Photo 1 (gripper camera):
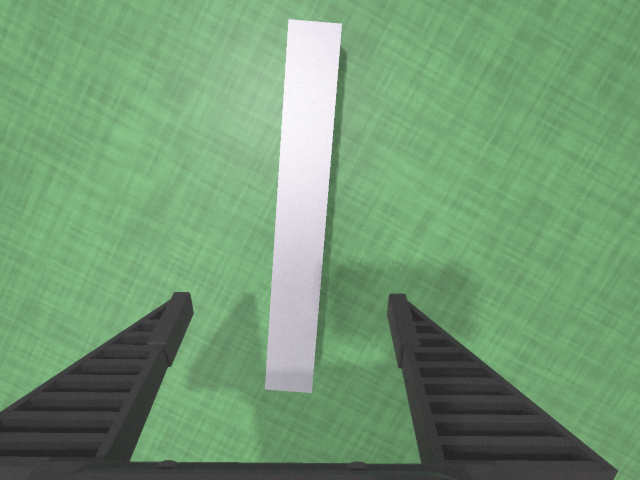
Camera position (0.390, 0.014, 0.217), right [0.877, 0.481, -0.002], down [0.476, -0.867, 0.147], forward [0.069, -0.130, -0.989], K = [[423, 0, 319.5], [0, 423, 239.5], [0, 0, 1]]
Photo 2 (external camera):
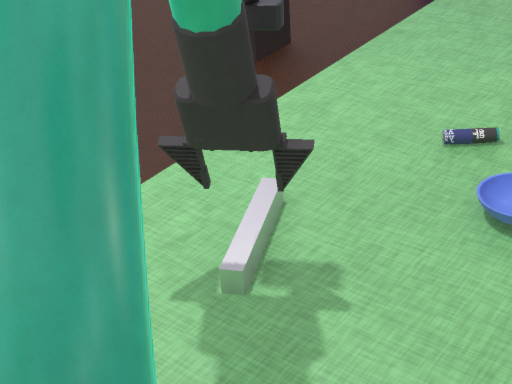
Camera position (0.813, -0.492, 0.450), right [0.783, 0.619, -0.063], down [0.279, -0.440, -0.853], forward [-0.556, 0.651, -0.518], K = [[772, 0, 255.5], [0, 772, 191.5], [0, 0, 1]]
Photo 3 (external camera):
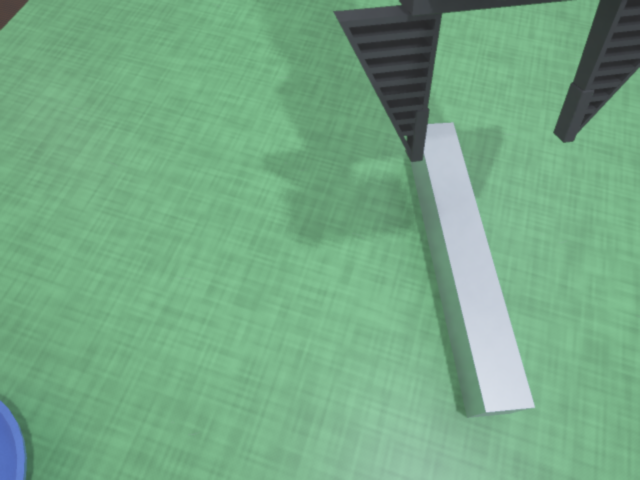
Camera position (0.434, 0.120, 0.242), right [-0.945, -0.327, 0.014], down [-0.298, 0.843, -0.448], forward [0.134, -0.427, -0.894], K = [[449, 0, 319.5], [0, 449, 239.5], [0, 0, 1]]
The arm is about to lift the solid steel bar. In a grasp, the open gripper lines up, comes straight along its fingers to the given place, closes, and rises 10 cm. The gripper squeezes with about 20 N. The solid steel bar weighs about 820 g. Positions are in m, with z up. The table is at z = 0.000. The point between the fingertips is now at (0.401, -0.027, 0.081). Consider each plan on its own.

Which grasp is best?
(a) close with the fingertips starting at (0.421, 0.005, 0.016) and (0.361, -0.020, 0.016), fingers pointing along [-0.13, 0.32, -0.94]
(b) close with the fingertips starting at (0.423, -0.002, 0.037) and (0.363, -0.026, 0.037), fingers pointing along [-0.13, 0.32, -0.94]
(a)

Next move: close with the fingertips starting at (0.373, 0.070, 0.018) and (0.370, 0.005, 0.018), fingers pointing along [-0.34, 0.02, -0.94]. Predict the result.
A finger hits the solid steel bar on the way in.

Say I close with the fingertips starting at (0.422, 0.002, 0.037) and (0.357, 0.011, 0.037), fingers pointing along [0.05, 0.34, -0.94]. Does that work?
No.

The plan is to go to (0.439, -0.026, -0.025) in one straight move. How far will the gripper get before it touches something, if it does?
About 0.065 m

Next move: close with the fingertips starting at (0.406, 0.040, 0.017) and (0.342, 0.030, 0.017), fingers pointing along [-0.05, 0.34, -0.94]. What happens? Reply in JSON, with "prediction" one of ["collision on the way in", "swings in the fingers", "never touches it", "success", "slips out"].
{"prediction": "swings in the fingers"}

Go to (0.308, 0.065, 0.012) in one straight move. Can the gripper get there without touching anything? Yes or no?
No

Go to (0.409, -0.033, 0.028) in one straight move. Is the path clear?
Yes.

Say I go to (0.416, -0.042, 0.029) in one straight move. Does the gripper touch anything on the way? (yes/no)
no

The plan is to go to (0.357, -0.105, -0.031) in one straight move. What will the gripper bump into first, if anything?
The solid steel bar

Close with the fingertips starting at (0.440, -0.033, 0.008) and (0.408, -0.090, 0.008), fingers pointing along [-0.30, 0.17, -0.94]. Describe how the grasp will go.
It swings in the fingers, since they grip too far from its center of mass.
